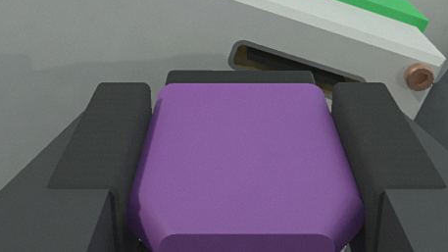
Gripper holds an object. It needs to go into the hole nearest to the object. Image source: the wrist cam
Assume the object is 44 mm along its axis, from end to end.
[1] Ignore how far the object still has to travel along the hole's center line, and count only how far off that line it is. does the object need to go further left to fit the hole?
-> no
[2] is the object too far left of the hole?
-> yes
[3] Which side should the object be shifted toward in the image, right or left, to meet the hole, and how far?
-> Right, 13.1 mm
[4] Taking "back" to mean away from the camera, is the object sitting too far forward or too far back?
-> too far forward
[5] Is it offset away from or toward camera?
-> Toward
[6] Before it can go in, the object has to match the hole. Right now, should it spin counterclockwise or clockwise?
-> clockwise
